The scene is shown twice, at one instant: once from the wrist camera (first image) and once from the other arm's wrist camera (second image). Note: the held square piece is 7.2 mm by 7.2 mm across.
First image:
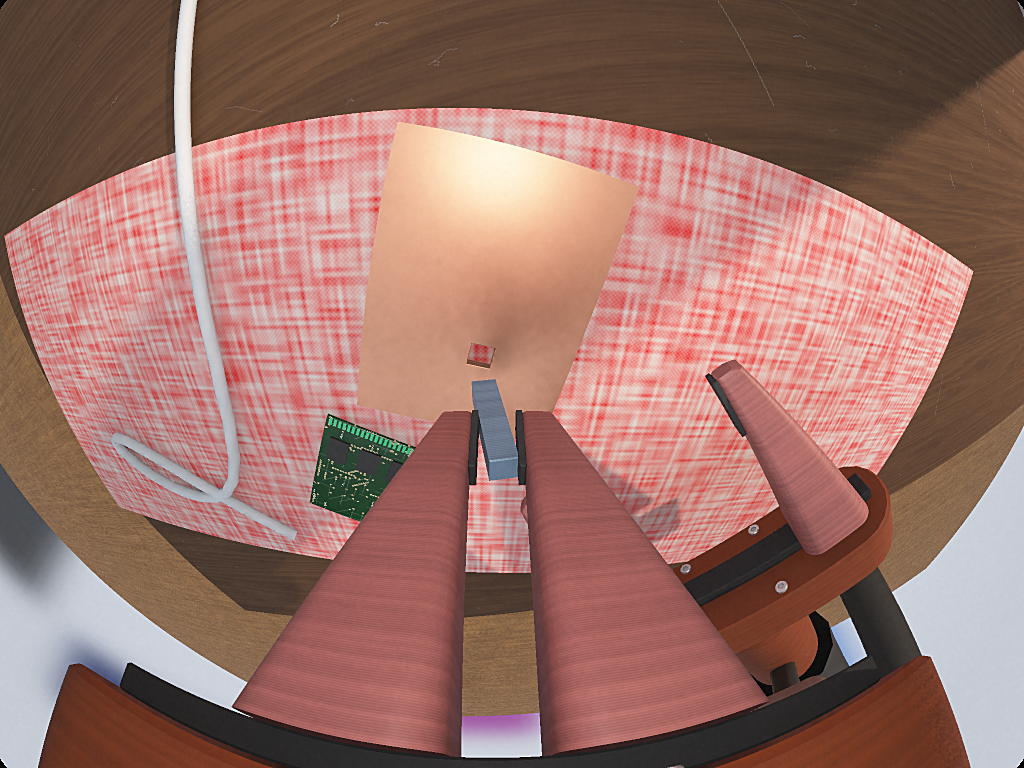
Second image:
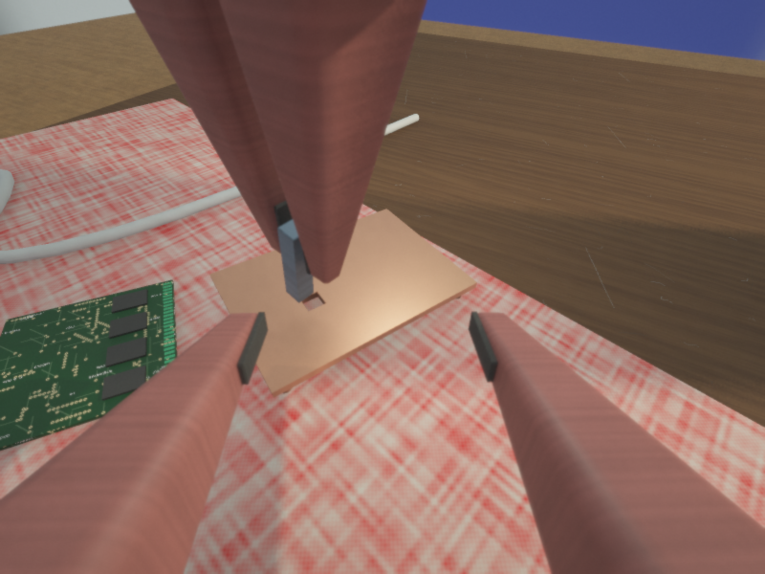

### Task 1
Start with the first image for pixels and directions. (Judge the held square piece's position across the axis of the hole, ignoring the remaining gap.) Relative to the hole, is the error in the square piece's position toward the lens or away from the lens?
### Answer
Away from the lens
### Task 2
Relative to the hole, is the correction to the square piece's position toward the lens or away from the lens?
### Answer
Toward the lens
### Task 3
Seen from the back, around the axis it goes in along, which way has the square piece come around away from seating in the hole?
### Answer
Counterclockwise
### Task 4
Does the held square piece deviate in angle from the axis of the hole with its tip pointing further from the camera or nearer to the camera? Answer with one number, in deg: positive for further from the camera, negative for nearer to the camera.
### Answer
-1
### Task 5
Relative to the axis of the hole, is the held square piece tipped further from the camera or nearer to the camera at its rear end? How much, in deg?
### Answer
1° further
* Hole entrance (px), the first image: [480, 356]
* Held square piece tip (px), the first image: [483, 389]
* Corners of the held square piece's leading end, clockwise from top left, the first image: [471, 380], [495, 378], [495, 397], [472, 400]
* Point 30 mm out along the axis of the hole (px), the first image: [476, 413]
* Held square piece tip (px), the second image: [300, 292]
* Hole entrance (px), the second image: [312, 301]
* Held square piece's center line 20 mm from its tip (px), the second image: [297, 257]
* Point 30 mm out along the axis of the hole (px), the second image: [303, 242]
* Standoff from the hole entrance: 10.2 mm
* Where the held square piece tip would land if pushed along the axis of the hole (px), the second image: [303, 310]
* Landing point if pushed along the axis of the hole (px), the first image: [484, 372]
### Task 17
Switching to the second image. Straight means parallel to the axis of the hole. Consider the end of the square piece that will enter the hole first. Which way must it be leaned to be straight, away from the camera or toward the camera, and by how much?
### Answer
Toward the camera, 9°
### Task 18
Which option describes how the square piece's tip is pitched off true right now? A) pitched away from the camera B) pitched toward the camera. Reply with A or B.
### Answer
A
